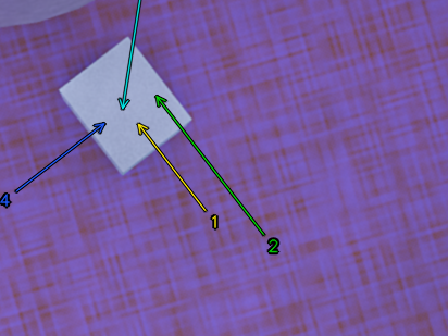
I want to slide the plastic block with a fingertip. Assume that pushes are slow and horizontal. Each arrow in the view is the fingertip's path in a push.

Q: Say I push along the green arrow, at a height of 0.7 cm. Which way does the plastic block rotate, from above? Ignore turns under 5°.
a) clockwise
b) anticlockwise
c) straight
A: b
